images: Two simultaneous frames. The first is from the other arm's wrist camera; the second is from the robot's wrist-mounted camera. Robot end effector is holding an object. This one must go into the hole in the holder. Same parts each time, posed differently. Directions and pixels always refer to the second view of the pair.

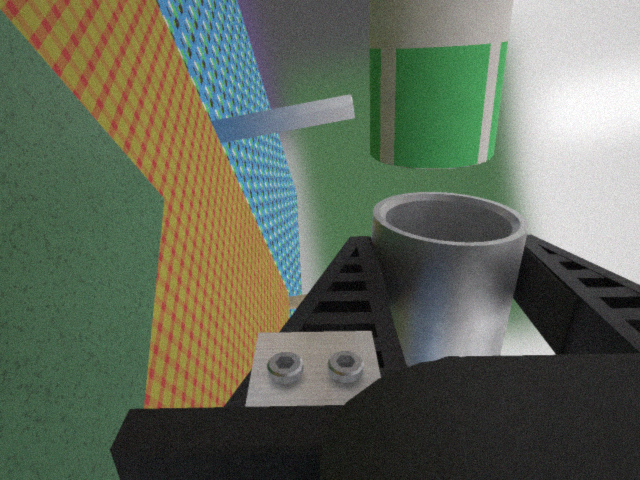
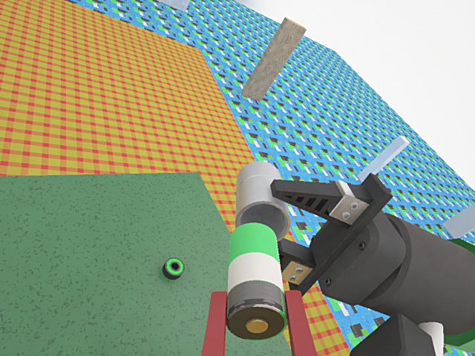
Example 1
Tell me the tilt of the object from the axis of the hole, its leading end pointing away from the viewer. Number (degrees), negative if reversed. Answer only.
-4
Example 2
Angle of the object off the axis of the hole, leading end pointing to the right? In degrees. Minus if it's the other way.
0
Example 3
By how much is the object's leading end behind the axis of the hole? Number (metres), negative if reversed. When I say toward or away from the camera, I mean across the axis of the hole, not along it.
0.0009
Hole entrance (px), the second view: (262, 224)

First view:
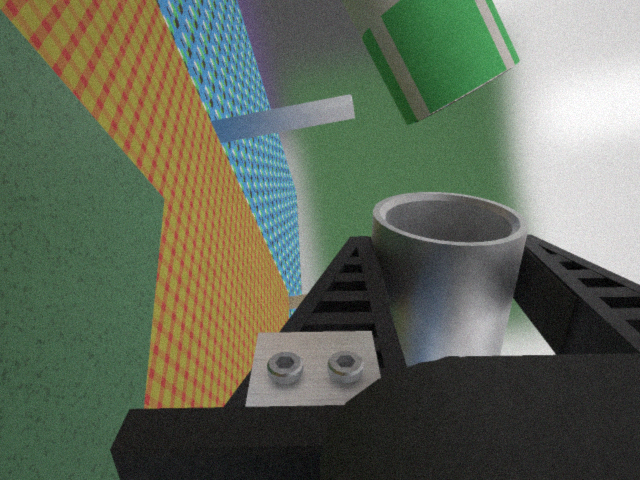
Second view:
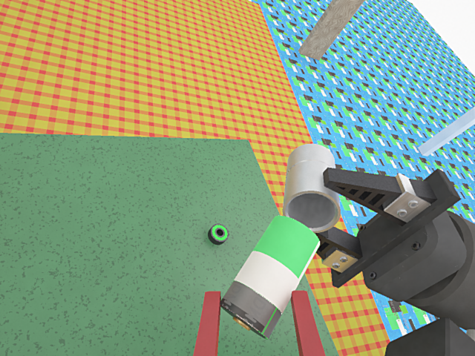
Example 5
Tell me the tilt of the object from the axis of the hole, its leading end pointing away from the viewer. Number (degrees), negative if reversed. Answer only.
-20
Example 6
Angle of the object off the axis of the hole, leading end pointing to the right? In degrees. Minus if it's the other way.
26
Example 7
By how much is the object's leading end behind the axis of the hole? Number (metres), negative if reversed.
-0.0087
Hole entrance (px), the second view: (311, 212)

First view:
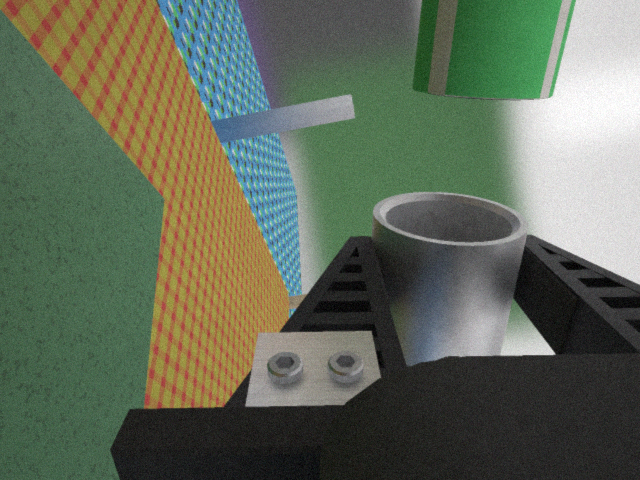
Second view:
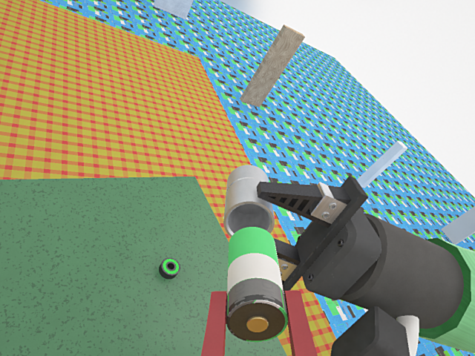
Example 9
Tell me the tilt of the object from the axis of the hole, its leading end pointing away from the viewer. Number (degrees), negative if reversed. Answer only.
1
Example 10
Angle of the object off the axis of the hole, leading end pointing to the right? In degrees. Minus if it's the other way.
-1
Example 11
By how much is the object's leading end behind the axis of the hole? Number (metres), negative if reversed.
-0.0031
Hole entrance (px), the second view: (249, 223)

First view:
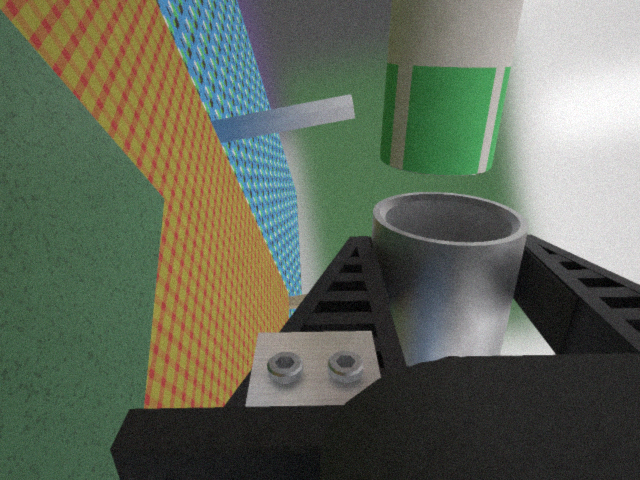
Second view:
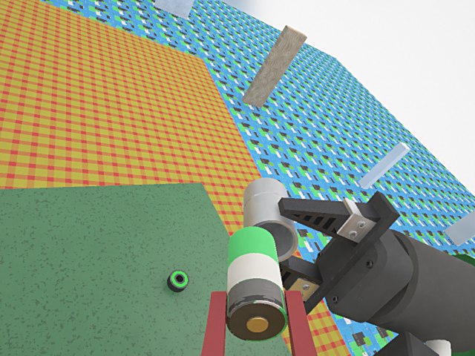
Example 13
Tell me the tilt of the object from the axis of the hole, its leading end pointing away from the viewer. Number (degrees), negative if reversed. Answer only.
0
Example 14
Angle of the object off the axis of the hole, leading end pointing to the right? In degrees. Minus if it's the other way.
-1
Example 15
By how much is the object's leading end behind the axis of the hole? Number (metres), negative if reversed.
-0.0066
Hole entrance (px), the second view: (270, 242)

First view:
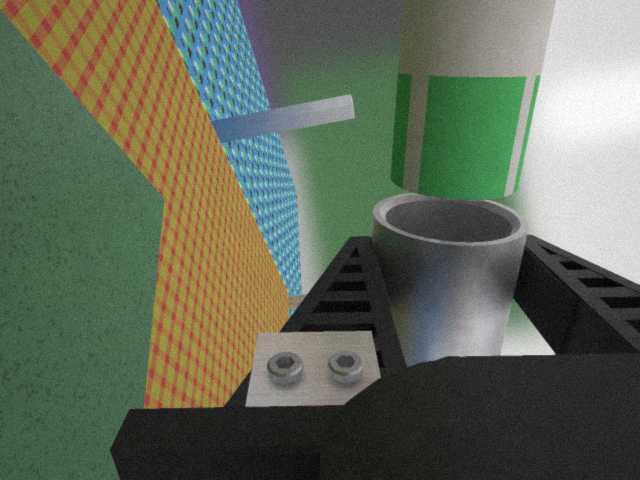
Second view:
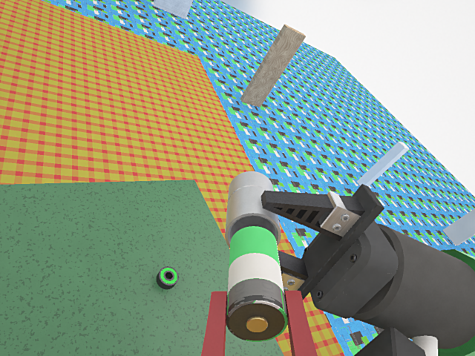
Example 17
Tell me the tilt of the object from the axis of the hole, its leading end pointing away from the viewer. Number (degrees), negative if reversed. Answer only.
0
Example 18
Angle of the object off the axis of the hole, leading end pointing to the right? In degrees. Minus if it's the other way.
0
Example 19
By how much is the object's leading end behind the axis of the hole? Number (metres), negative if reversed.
0.0000
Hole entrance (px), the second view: (252, 236)
